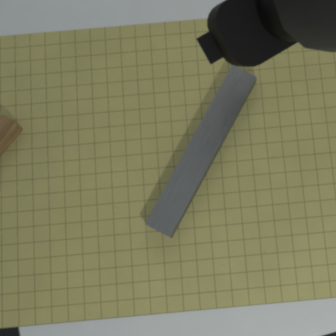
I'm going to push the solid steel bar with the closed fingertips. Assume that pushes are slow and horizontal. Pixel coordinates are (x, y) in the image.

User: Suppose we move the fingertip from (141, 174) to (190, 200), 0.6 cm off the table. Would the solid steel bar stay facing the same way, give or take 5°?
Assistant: No.
